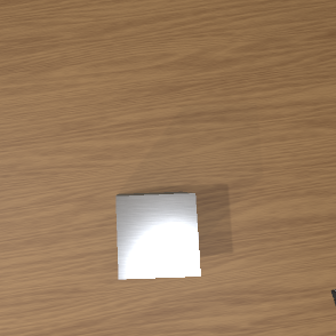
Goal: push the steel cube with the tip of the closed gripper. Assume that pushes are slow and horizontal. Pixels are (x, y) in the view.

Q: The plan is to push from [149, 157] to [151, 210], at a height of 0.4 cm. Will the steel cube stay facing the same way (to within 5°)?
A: Yes
